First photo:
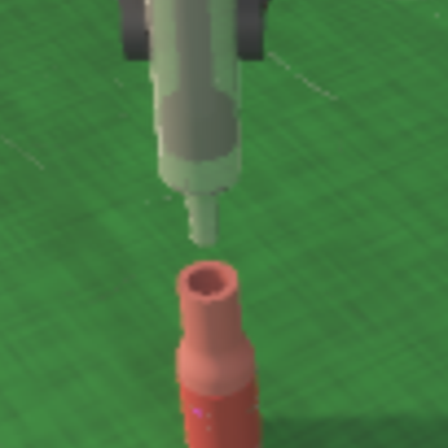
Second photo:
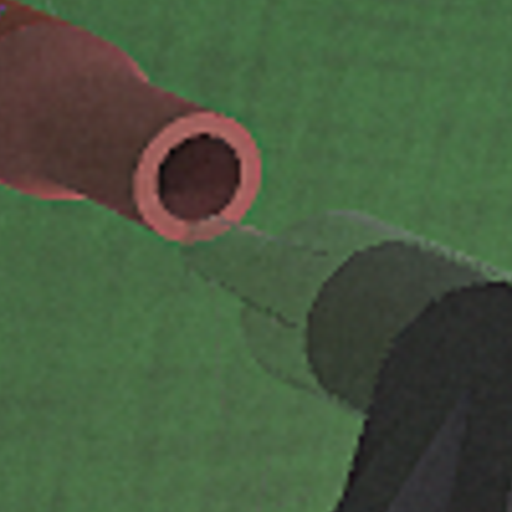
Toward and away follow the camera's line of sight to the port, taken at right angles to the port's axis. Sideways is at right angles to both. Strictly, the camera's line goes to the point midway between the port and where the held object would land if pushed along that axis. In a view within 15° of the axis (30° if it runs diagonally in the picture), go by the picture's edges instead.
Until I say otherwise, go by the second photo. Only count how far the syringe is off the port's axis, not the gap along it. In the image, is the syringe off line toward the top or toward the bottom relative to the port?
Toward the bottom
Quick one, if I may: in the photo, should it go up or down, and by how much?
Up, 4.3 mm
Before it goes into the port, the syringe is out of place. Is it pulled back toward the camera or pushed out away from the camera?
Pulled back
